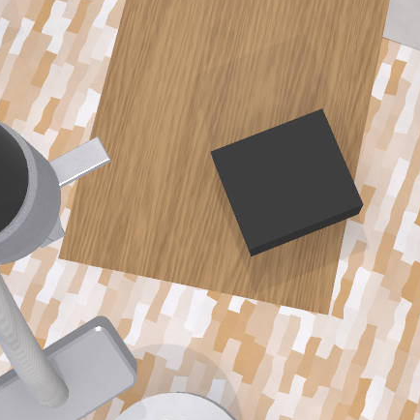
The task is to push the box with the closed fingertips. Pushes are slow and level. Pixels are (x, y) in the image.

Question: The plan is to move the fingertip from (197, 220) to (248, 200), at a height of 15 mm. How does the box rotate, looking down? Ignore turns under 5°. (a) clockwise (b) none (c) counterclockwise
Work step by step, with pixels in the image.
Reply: In the image, it goes mostly right.
The center of mass is at (286, 183).
The push's line passes through the center of mass.
Pushing right, through the center of mass, slides it with almost no turn.
Answer: b
